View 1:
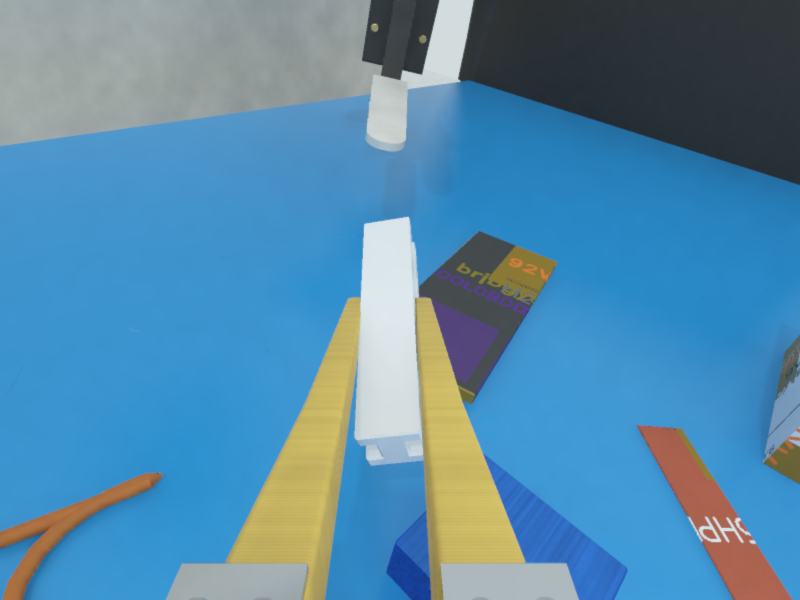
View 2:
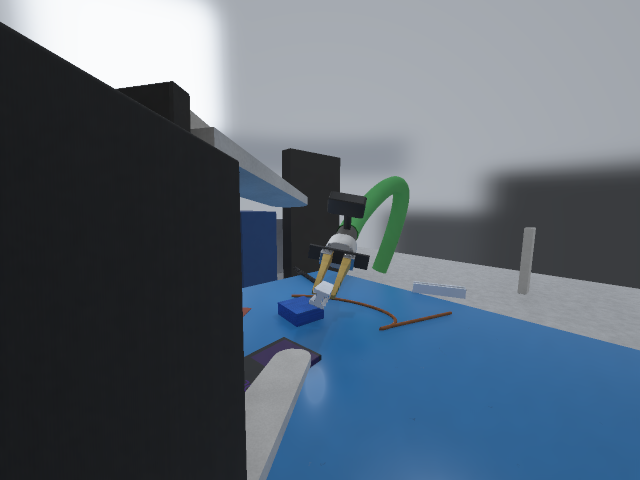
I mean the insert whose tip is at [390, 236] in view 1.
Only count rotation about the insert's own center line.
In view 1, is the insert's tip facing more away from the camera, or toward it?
away

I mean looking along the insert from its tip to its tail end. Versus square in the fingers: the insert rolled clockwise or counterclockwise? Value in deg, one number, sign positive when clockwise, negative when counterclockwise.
+10
